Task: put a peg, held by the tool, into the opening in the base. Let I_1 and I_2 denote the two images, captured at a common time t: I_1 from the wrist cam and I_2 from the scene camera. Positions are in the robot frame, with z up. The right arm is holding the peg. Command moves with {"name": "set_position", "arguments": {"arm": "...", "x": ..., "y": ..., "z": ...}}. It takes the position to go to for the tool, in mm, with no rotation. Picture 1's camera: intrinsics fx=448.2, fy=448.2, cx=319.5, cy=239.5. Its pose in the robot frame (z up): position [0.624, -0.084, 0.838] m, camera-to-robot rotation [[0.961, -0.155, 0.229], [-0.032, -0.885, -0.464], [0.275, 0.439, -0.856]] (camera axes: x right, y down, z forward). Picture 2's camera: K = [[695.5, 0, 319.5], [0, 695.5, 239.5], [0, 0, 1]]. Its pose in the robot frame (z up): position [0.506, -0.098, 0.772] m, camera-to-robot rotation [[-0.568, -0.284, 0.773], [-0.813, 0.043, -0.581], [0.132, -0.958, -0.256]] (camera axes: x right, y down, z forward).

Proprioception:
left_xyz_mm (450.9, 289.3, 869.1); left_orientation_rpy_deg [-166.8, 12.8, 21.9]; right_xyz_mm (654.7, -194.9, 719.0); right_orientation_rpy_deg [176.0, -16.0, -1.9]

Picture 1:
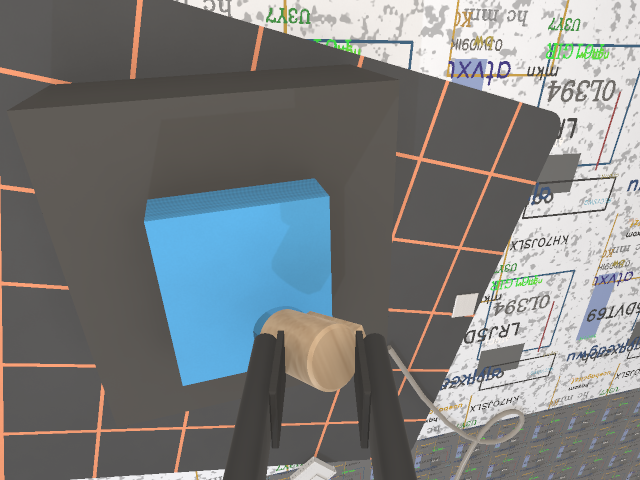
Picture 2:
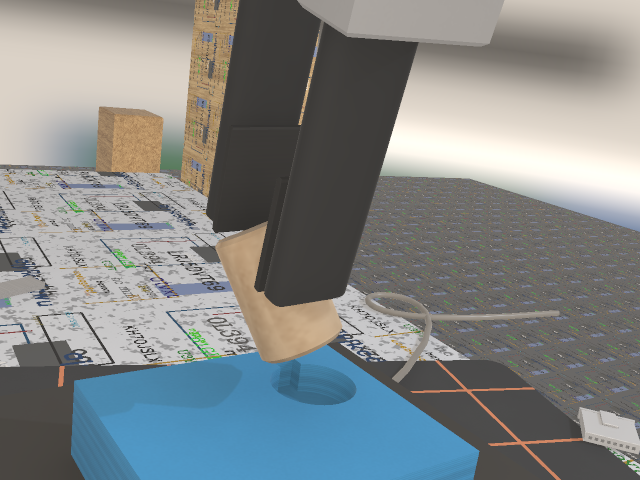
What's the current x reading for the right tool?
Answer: 654.7

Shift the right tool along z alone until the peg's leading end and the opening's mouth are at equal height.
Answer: {"name": "set_position", "arguments": {"arm": "right", "x": 654.7, "y": -194.9, "z": 705.8}}
